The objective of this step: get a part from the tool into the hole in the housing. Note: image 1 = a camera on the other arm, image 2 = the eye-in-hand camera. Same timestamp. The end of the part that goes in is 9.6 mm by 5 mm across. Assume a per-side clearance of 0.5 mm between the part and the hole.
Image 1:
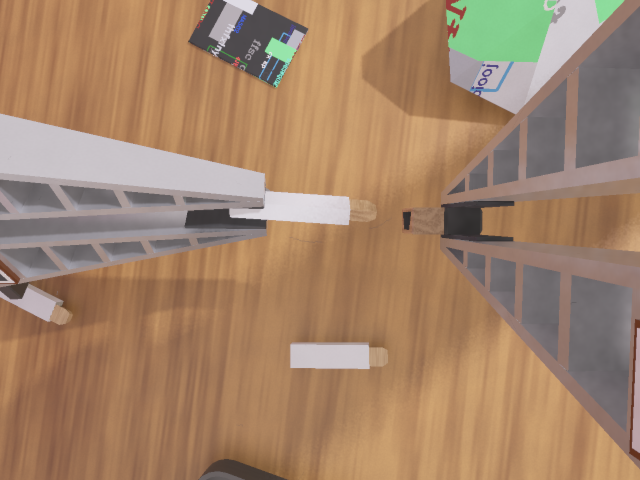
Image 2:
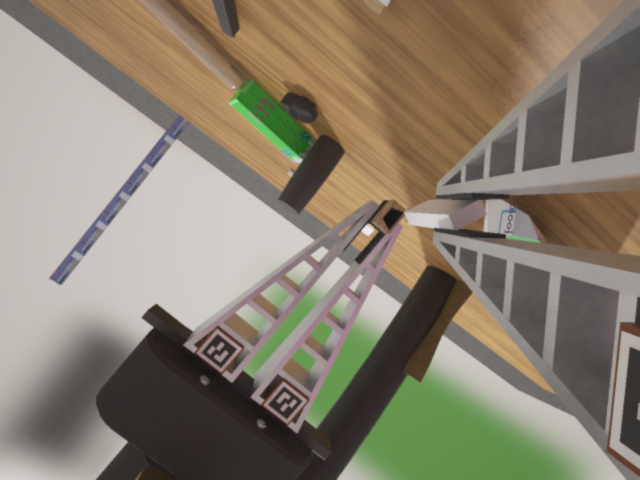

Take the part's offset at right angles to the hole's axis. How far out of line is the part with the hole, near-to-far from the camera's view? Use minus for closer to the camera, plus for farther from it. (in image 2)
+5.8 mm

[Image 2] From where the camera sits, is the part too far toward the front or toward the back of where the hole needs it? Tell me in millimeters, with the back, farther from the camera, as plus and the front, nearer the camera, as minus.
+5.8 mm

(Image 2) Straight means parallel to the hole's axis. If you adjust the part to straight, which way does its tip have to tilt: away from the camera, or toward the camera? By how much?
Away from the camera, 4 degrees

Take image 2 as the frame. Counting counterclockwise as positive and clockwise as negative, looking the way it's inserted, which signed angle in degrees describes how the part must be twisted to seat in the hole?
24°

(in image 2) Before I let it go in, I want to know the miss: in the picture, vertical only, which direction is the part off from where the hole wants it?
Up
